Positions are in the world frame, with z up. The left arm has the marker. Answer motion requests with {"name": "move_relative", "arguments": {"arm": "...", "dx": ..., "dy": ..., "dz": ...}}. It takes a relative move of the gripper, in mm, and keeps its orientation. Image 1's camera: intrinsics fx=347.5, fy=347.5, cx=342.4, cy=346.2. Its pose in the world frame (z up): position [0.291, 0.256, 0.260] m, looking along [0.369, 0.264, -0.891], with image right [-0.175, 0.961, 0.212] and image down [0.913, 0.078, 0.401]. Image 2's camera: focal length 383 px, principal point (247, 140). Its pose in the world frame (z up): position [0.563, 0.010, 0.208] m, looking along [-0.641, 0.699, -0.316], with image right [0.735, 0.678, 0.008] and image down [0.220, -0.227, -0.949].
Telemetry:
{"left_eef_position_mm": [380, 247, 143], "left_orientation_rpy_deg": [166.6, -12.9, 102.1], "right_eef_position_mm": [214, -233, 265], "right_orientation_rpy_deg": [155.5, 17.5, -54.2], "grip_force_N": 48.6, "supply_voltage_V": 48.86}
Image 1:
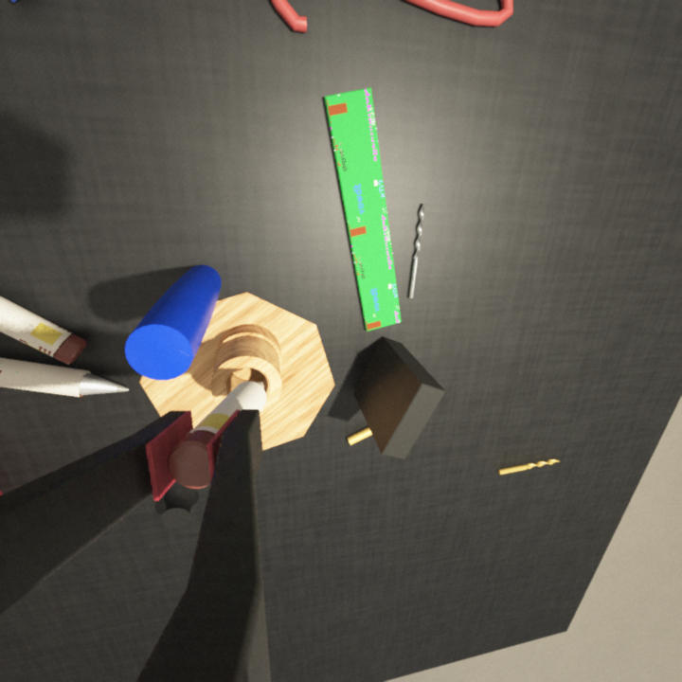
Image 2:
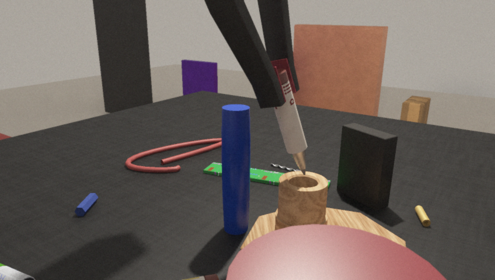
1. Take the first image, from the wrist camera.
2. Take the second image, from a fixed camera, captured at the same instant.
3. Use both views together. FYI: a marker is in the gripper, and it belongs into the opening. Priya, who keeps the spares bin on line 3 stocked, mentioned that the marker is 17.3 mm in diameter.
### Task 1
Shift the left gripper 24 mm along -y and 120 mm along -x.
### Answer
{"name": "move_relative", "arguments": {"arm": "left", "dx": -120, "dy": -24, "dz": 0}}
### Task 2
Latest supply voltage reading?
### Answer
48.86 V
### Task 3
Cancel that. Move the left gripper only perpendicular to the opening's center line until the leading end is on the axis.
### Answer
{"name": "move_relative", "arguments": {"arm": "left", "dx": 5, "dy": -8, "dz": 0}}
